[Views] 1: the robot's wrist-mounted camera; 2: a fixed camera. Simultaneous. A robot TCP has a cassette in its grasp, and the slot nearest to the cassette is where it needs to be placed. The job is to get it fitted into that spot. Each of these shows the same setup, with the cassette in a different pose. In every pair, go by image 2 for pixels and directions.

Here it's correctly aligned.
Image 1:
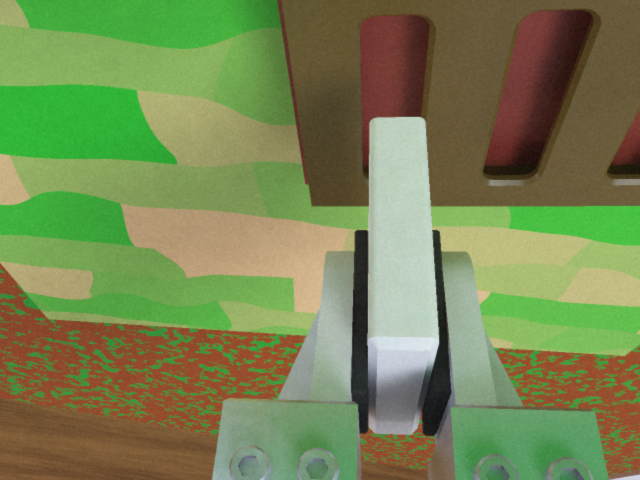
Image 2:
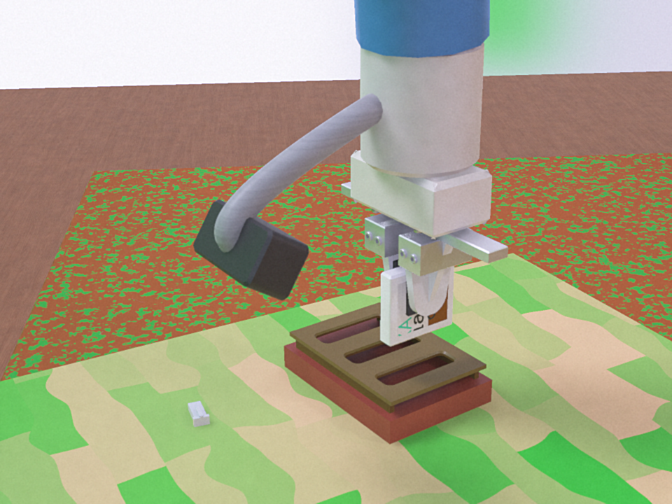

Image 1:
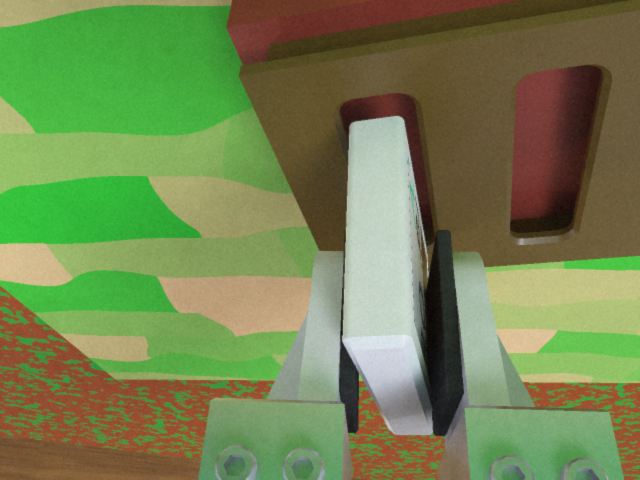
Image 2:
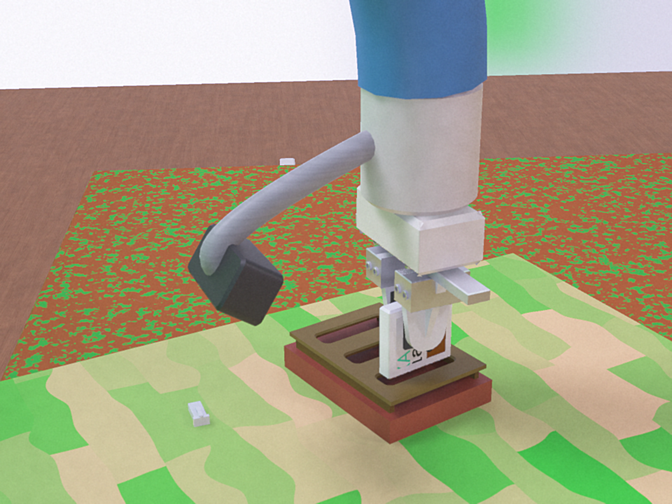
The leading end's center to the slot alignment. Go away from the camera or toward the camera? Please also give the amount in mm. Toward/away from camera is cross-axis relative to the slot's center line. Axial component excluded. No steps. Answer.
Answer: 0 mm
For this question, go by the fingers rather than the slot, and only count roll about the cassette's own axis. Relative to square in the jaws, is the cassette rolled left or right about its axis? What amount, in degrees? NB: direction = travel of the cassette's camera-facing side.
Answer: right, 9.8°
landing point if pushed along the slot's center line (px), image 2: (415, 367)
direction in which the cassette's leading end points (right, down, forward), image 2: [0.01, 0.92, 0.40]
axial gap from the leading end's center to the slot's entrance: 1 mm

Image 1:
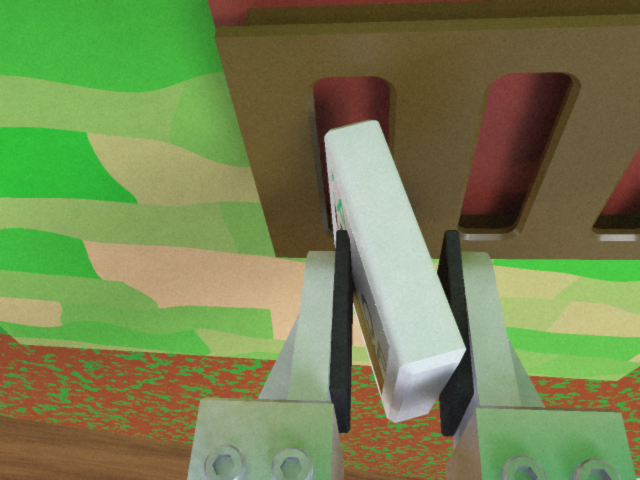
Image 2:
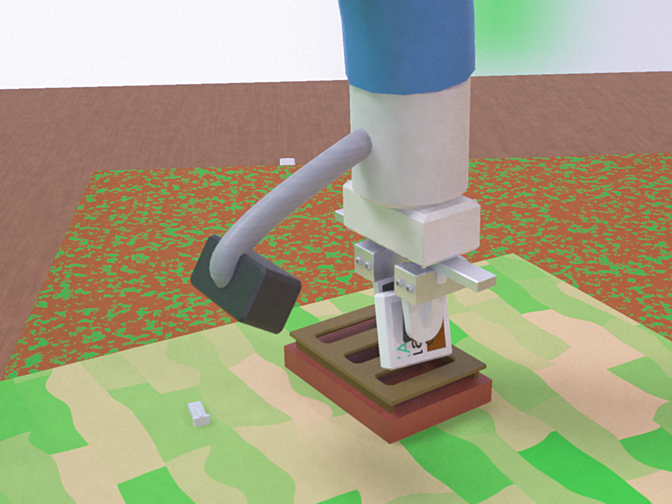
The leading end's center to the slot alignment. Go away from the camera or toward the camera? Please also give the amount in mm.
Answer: 0 mm
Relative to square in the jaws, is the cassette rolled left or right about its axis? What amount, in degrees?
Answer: left, 0.9°
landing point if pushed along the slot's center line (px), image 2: (417, 367)
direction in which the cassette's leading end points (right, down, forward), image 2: [0.10, 0.99, 0.10]
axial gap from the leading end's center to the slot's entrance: 4 mm
